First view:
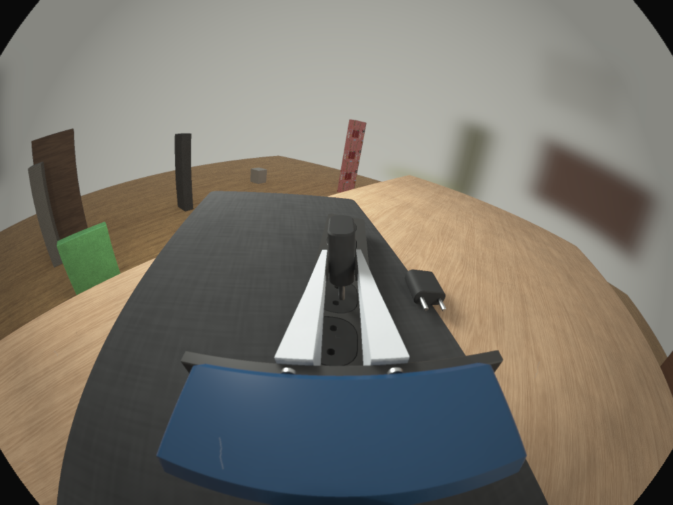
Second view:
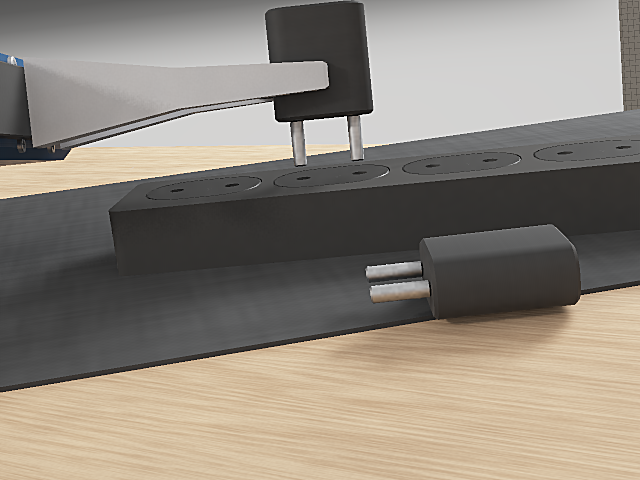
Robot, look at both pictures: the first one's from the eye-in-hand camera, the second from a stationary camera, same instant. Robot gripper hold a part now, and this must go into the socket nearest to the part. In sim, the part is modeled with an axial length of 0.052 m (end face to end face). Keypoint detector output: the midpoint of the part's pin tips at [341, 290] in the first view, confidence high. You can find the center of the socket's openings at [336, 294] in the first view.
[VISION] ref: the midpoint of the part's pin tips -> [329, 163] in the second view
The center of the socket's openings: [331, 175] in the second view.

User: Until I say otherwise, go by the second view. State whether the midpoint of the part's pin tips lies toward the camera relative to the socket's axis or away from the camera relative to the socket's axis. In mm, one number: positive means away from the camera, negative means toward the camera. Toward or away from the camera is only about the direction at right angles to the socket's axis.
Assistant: -3.0
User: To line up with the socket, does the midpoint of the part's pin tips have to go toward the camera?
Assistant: No
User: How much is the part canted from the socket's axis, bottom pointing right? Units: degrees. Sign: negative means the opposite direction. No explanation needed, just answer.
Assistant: -1
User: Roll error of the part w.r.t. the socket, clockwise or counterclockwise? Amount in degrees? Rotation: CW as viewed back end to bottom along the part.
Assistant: Counterclockwise, 3°
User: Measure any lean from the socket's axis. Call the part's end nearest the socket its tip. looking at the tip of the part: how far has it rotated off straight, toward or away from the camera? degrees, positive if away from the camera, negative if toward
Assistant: -10°
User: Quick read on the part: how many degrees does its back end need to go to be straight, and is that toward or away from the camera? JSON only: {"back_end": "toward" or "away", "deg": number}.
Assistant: {"back_end": "toward", "deg": 10}
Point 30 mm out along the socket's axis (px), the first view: [343, 260]
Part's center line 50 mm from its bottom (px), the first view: [341, 226]
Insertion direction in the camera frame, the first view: [-0.15, 0.86, 0.49]
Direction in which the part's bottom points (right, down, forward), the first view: [0.02, 0.87, 0.49]
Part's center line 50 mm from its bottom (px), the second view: [314, 12]
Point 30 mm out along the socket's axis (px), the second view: [321, 86]
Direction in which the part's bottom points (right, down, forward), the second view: [0.10, 0.99, 0.07]
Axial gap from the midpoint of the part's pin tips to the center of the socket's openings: 4.6 mm
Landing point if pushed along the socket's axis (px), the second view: [330, 177]
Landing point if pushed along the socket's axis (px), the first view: [340, 295]
